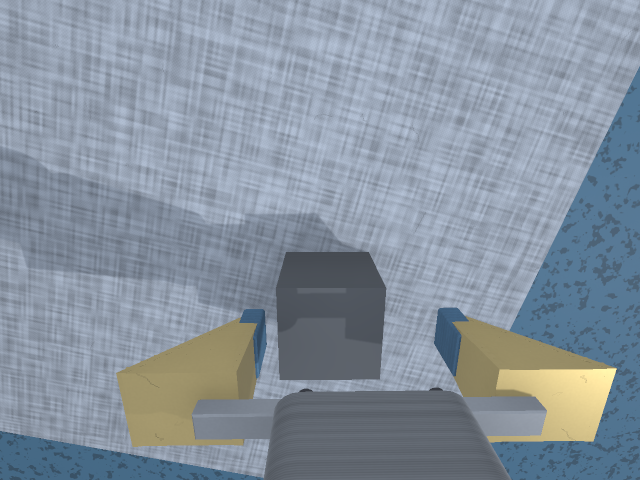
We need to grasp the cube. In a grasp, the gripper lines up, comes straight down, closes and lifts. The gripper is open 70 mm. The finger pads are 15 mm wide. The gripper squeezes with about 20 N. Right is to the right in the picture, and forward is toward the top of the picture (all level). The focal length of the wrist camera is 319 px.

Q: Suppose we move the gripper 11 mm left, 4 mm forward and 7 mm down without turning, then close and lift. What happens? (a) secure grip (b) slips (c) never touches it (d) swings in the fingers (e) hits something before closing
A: a
